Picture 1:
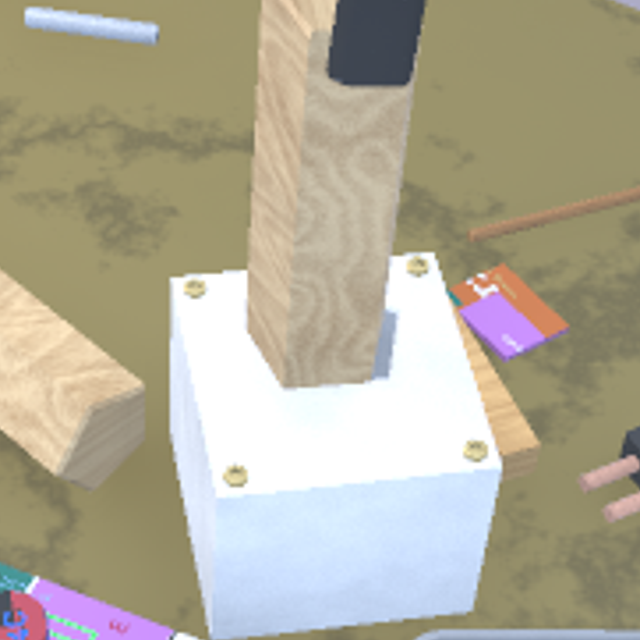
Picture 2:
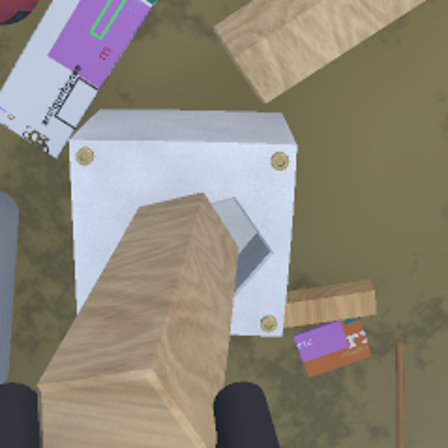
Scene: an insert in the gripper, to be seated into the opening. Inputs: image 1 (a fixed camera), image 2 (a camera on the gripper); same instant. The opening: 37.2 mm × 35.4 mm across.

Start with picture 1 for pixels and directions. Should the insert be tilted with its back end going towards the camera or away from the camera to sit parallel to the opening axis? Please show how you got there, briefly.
If it were straight, the insert would be seen about 44° from end-on
It's seen about 42° from end-on
Its back end leans 44 - 42 = 2° towards the camera, so its tip points away from the camera
Final answer: Away

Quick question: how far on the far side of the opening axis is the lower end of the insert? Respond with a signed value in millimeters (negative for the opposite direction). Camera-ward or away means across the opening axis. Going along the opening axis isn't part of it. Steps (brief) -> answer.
Picture 1: tip at (317, 343), opening at (332, 335)
Picture 2: tip at (183, 240), opening at (214, 250)
Let g be the gap along the axis, d the offset away from picture 1's camera, and s the offset to the right in picture 1
s ≈ -3.6 mm
In picture 1 it looks -2.4 mm out along the axis: 0.7 g + 0.71 d = -2.4
In picture 2 it looks -10.4 mm across the axis (right is positive): 0.97 d - 0.24 s = -10.4
Solving: g = 8.3 mm, d = -11.6 mm
Final answer: -11.6

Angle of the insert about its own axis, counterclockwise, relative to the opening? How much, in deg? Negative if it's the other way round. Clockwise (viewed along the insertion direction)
-2
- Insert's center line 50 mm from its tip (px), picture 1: (331, 198)
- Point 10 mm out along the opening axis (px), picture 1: (335, 307)
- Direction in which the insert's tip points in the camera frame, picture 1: [0.00, 0.57, 0.82]
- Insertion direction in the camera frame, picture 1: [-0.01, 0.61, 0.80]
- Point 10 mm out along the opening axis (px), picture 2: (213, 261)
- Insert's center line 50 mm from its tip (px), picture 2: (162, 305)
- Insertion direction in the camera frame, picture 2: [0.21, -0.38, 0.90]
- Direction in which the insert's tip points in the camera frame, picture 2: [0.25, -0.36, 0.90]
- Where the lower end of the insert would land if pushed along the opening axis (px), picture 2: (184, 231)
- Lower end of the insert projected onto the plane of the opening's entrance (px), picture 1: (315, 366)

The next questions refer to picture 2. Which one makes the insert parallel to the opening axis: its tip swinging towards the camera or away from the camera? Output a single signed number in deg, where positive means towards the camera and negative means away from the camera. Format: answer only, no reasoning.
1

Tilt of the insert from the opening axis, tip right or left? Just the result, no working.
Right

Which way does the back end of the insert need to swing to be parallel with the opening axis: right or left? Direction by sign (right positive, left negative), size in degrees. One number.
3
